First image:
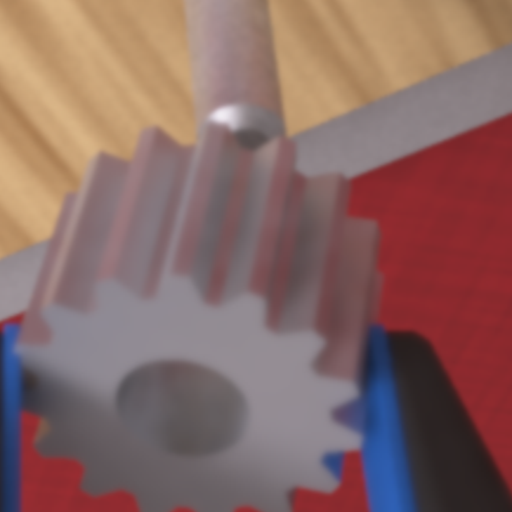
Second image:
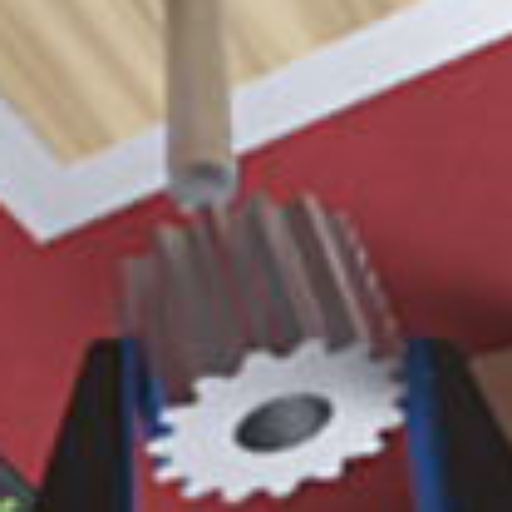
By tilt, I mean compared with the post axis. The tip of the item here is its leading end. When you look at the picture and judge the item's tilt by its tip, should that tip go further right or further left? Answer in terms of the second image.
The tip should go further right.
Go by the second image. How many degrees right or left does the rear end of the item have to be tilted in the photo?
13° left.
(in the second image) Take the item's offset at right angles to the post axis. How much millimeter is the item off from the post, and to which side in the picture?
2 mm to the right
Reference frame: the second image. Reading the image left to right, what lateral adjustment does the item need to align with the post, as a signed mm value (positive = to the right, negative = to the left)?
-2 mm
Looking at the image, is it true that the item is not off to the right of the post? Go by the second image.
No
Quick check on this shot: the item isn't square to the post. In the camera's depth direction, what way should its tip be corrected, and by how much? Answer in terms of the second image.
Away from the camera, 6°
